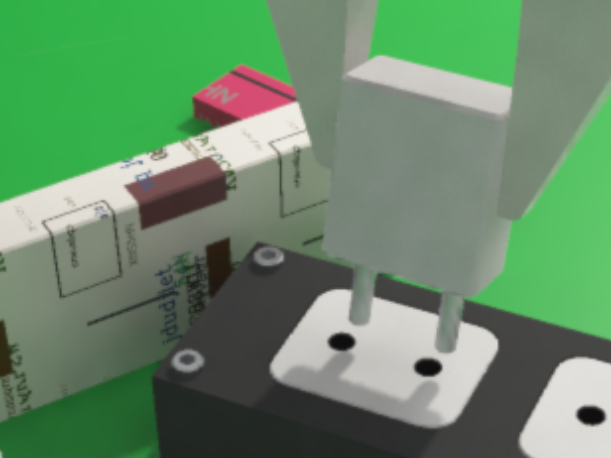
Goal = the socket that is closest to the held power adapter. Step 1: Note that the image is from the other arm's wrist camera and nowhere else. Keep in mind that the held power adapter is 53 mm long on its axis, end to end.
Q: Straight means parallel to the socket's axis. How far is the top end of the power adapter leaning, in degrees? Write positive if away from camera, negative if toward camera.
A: +14°

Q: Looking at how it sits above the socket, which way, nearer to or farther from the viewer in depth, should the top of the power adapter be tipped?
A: Toward the viewer

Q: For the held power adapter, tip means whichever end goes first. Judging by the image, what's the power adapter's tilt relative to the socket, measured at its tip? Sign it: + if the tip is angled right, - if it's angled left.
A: -6°

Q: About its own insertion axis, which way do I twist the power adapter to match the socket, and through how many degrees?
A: Counterclockwise, through 3 degrees.

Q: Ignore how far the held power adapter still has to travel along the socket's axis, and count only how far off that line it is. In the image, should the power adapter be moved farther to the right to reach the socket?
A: No

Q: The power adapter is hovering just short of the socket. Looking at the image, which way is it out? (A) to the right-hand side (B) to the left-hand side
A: A
